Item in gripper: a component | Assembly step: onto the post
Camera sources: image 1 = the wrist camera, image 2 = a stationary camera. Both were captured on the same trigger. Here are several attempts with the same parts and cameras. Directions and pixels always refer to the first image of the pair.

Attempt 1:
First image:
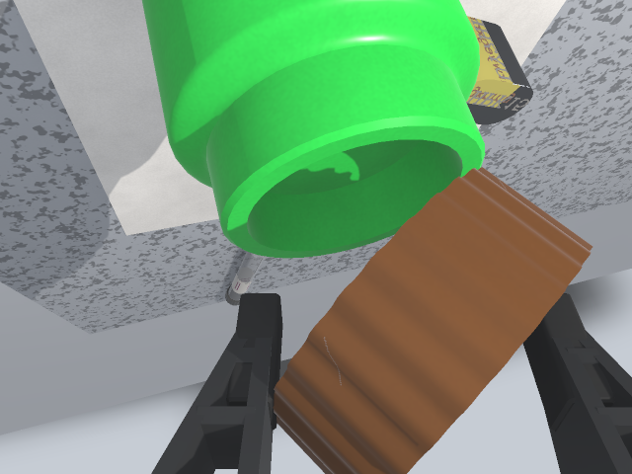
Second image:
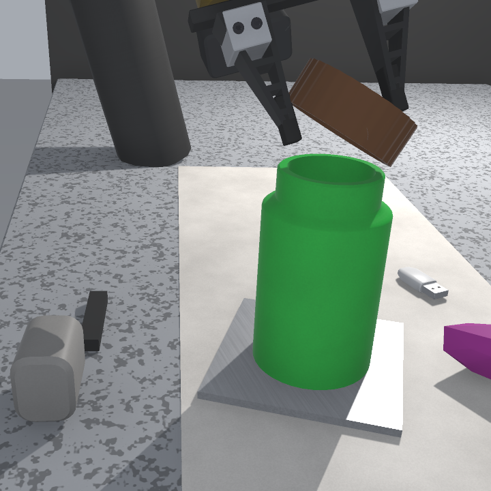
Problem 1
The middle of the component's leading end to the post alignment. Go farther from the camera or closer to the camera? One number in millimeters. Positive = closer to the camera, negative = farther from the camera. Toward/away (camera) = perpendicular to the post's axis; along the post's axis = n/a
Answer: 3
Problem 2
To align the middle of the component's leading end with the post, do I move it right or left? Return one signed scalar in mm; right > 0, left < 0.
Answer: 1
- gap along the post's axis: 18 mm

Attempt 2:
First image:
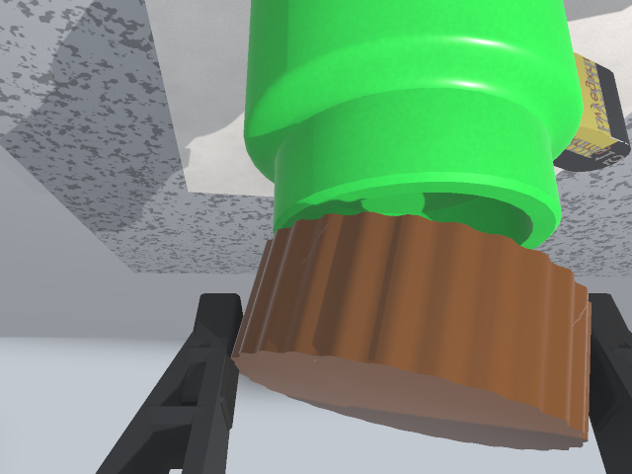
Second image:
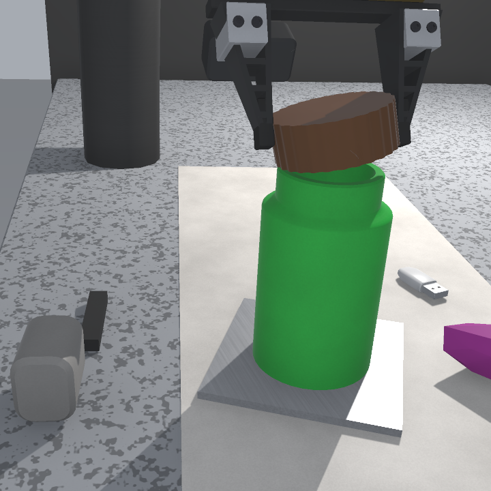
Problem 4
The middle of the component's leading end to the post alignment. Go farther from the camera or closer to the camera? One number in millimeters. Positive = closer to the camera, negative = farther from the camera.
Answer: 3
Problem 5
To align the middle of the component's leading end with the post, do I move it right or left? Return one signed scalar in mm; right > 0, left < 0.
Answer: 0
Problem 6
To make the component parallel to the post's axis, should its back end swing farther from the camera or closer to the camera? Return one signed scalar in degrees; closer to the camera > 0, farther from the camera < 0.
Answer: -7
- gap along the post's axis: 9 mm

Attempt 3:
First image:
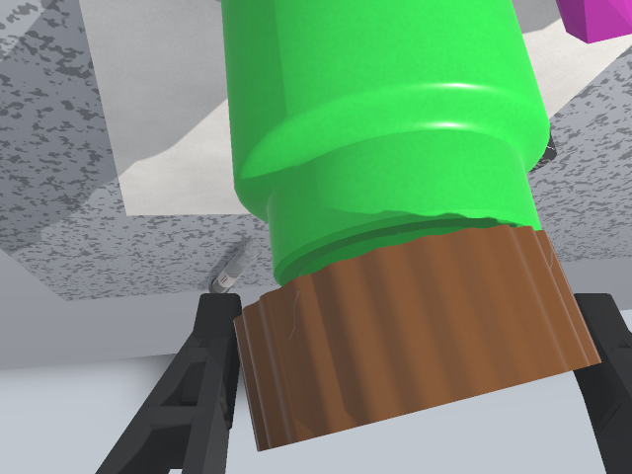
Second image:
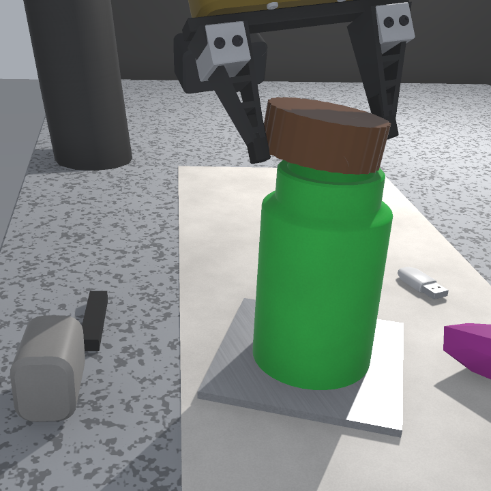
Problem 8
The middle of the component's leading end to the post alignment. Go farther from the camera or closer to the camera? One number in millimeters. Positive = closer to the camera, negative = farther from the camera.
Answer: -5
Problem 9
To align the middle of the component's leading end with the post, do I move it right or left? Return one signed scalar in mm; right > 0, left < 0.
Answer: 4
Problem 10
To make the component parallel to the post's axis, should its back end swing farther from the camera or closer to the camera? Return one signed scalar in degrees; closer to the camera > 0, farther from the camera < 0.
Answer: 2
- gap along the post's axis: 5 mm

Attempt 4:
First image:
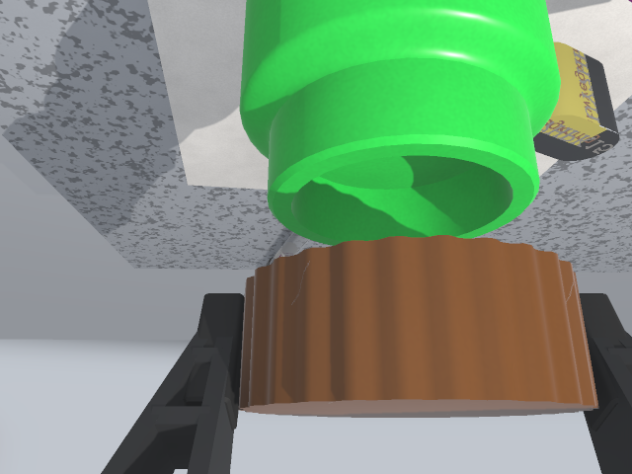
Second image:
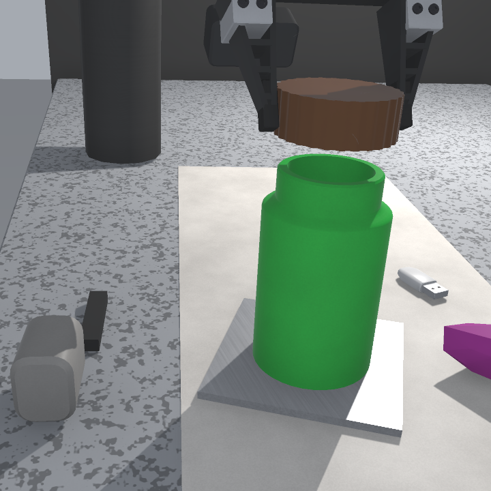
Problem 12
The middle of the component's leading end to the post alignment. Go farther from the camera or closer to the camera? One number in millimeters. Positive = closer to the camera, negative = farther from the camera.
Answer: 0
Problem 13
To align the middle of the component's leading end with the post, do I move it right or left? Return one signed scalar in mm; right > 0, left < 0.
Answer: 0
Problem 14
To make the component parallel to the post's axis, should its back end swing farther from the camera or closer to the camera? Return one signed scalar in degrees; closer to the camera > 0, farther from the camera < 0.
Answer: 0
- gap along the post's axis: 16 mm

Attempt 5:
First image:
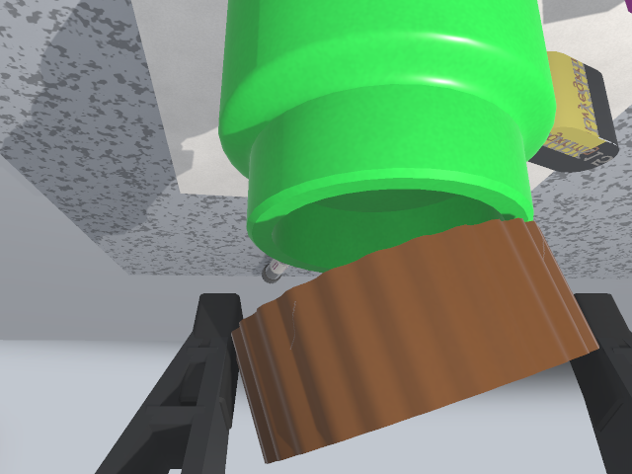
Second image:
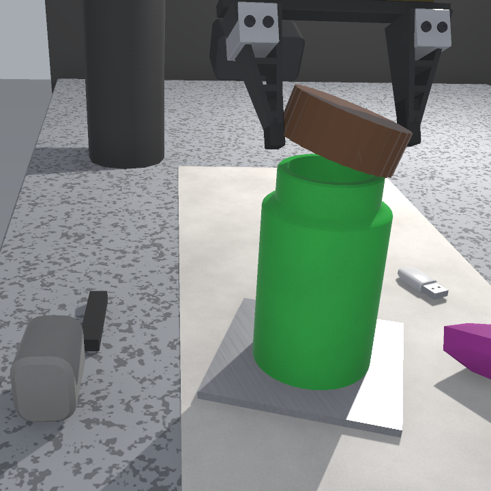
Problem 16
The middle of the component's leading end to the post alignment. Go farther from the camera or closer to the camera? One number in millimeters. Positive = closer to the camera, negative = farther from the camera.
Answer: 3
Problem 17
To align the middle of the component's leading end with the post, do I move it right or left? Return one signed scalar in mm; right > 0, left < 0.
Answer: 1
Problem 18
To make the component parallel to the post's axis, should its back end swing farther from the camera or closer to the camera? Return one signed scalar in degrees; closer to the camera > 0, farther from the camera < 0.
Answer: 3
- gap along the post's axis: 9 mm

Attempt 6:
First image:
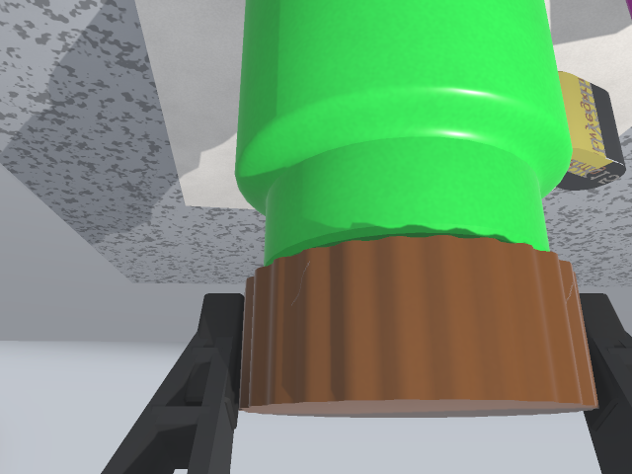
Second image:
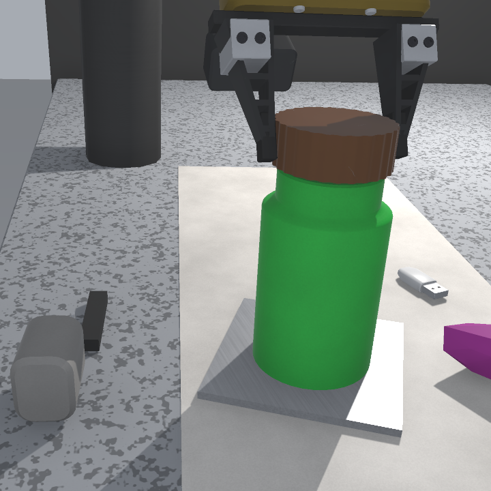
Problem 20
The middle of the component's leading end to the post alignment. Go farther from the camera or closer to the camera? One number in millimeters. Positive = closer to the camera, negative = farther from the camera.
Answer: 0
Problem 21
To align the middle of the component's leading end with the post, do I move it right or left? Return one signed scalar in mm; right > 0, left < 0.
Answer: 0
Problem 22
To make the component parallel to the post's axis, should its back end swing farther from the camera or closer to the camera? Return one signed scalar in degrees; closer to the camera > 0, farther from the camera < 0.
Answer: 0
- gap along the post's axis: 2 mm
